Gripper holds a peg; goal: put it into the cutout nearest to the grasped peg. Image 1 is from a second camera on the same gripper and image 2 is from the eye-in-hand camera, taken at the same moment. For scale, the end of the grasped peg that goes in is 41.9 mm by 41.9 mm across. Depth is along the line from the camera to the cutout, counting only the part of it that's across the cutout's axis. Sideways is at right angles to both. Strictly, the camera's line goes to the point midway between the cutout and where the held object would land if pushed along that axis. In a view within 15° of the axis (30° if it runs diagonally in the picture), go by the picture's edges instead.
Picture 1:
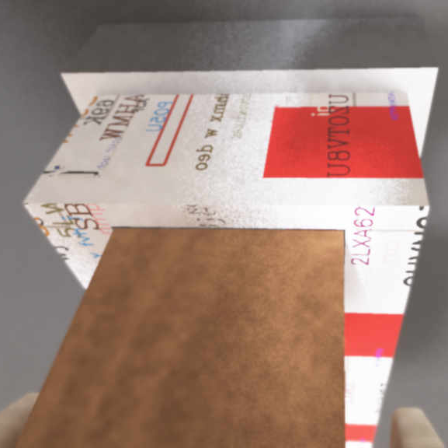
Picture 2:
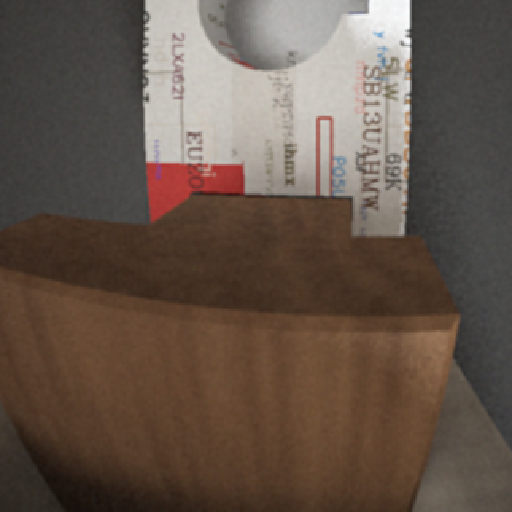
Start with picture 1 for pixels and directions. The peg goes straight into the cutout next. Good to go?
Yes. It's lined up and straight, so push it straight in.
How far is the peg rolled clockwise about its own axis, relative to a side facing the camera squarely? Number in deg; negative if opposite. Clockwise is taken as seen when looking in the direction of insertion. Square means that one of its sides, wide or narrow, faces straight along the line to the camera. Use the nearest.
-13
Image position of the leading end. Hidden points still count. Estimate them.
x=243, y=293
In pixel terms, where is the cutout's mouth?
x=243, y=293
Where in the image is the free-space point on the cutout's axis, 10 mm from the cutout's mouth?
x=236, y=335
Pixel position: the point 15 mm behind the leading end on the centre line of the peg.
x=232, y=360
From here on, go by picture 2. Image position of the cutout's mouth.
x=271, y=270
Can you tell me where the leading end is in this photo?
x=271, y=271
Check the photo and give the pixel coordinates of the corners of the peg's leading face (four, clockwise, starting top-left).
x=193, y=194, x=350, y=199, x=346, y=337, x=205, y=327
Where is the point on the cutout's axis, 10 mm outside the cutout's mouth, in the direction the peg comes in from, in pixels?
x=264, y=286
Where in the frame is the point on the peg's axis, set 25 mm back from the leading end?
x=251, y=319
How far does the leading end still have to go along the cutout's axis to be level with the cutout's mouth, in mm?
0 mm
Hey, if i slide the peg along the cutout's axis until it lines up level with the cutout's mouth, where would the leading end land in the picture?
x=271, y=271
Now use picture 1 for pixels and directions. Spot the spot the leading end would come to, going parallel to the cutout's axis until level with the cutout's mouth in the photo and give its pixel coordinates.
x=243, y=292
